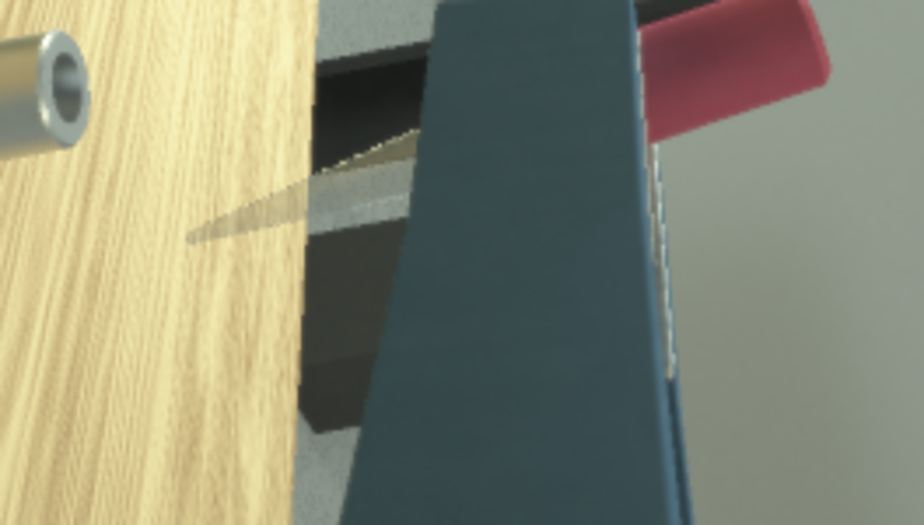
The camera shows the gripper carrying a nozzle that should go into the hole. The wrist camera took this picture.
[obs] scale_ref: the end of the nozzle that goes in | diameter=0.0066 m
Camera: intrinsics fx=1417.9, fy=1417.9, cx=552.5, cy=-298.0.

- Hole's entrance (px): [67, 87]
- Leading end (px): [187, 238]
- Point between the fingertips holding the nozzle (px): [552, 92]
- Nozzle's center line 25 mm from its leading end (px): [426, 159]
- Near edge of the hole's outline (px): [51, 88]
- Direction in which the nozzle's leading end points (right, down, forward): [-0.95, 0.32, -0.01]
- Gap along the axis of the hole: 8.1 mm
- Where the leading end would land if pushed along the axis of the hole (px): [108, 253]
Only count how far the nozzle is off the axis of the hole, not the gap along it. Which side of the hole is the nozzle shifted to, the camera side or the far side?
The far side, 6.1 mm.
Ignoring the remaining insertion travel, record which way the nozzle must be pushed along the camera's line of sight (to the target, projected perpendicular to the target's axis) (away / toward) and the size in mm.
Toward, 6.1 mm
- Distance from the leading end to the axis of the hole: 17.5 mm
